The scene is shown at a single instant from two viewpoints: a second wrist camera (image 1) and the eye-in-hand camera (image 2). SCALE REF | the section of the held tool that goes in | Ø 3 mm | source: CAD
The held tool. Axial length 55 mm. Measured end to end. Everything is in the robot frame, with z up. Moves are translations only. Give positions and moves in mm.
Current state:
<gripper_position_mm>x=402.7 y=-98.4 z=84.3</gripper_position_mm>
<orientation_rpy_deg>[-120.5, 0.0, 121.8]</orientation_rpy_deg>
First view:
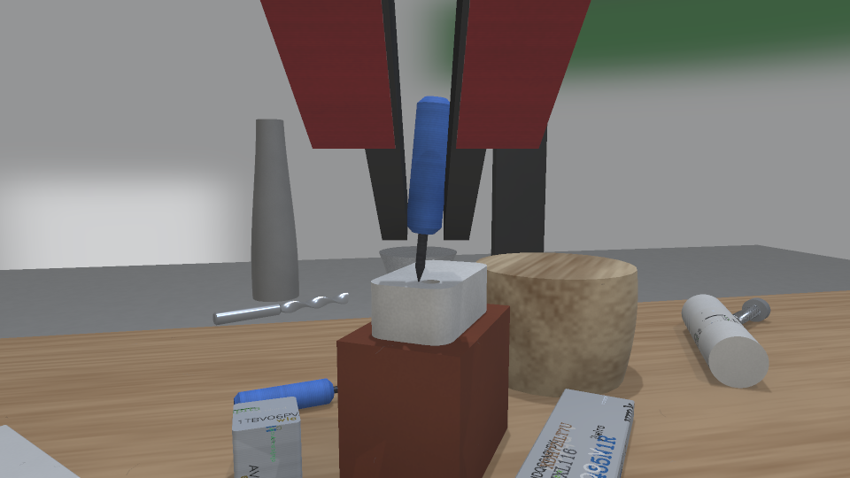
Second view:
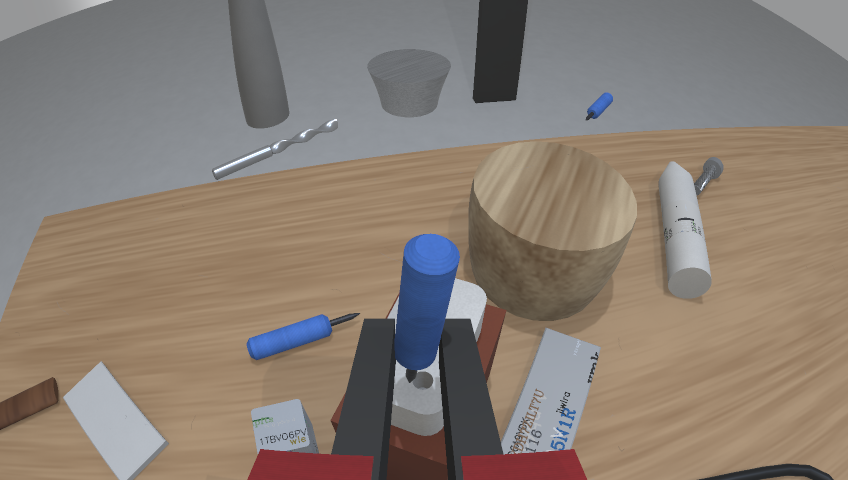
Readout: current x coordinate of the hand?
402.7
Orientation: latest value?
[-120.5, 0.0, 121.8]
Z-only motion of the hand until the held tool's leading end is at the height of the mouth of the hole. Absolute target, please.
x=402.7 y=-98.4 z=84.1
